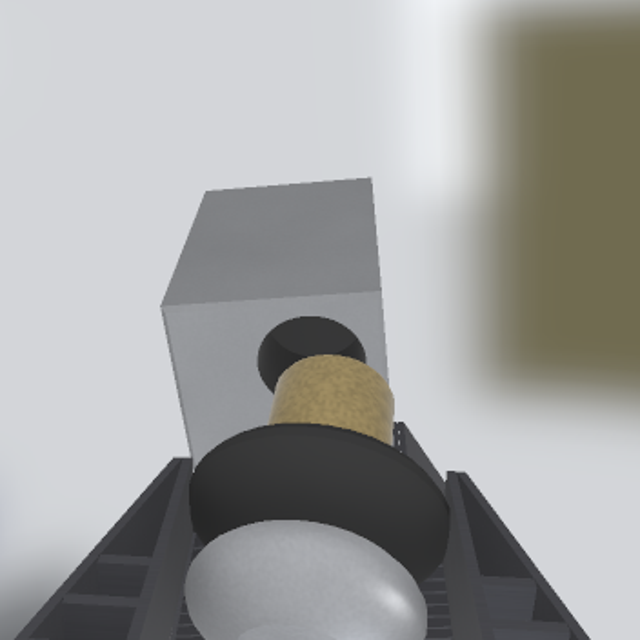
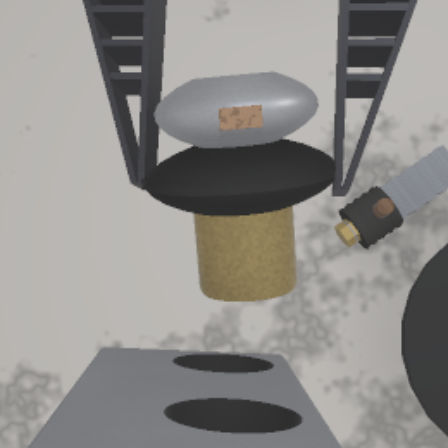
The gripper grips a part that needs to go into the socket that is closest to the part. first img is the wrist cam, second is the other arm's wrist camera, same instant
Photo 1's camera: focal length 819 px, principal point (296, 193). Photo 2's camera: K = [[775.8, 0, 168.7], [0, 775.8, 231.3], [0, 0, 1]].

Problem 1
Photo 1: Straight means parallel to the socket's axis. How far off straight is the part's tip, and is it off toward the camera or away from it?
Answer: 11.6°, toward the camera
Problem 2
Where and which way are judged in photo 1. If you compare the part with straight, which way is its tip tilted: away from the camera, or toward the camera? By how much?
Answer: Toward the camera, 11.6 degrees
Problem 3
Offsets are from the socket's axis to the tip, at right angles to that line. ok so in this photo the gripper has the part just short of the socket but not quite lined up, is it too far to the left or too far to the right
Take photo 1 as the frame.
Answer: too far to the right
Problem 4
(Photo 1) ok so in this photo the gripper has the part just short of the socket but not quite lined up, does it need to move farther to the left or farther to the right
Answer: farther to the left
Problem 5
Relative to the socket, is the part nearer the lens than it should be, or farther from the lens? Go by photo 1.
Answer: Nearer
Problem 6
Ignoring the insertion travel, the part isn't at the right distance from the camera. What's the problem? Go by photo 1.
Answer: It's too close to the camera.
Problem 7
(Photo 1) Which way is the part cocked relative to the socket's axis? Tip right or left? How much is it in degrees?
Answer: Right, 5.5°
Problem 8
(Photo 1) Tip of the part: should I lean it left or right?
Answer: Left.
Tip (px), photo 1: (335, 395)
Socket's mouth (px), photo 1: (311, 363)
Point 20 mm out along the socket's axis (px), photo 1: (308, 423)
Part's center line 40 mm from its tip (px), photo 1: (306, 595)
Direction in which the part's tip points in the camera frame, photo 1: [0.15, -0.56, 0.81]
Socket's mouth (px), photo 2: (223, 362)
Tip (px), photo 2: (248, 288)
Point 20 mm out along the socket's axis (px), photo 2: (226, 276)
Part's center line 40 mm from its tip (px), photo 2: (236, 118)
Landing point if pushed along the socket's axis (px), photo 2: (245, 360)
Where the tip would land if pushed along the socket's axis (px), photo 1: (335, 345)
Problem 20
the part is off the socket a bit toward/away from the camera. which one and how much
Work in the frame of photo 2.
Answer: away, 4.4 mm
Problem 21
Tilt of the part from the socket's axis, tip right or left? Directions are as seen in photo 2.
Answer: Right
